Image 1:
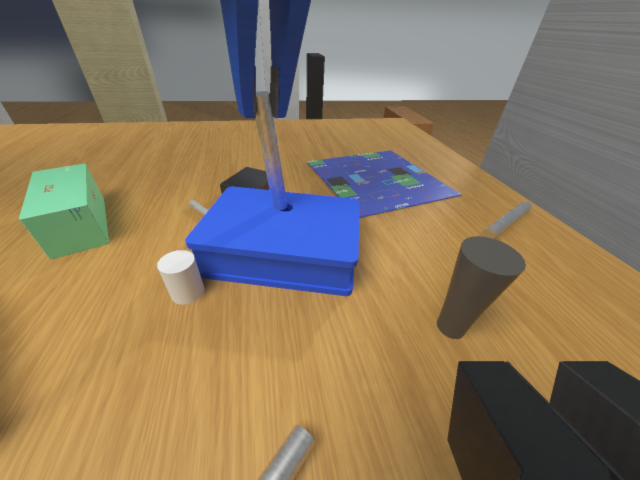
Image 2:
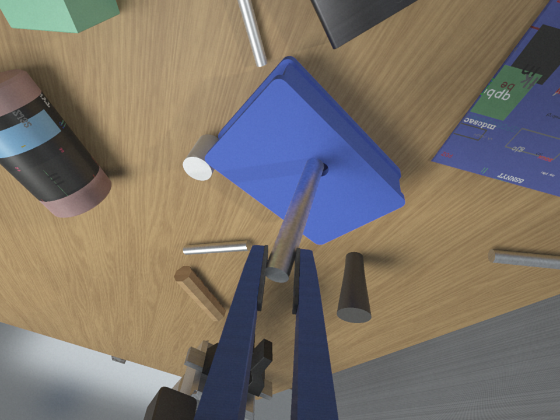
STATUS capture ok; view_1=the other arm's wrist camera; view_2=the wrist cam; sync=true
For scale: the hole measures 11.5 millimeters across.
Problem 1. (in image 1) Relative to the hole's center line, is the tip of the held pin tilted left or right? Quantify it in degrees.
Right, 6°

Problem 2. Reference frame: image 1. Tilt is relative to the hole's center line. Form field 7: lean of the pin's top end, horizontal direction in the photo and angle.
Left, 6°

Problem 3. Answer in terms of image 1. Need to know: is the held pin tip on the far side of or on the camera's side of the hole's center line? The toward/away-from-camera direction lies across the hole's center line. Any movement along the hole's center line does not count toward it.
Far side

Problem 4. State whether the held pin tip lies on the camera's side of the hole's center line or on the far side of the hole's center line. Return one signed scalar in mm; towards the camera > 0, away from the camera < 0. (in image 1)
-1.5

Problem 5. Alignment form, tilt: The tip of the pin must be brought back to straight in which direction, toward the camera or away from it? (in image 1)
The tip must be brought back 2° toward the camera.

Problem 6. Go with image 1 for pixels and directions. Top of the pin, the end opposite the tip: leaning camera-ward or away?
Camera-ward
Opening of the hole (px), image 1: [285, 207]
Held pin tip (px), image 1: [280, 206]
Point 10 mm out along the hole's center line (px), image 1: [285, 196]
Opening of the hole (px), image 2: [319, 169]
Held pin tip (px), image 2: [314, 165]
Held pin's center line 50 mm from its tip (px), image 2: [293, 225]
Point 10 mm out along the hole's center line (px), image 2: [317, 179]
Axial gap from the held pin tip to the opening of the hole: 0.8 mm
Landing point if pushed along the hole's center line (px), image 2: [314, 164]
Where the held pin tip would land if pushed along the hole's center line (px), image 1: [280, 206]

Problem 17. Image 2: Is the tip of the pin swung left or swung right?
It's swung right.

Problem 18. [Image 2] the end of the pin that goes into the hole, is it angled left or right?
right
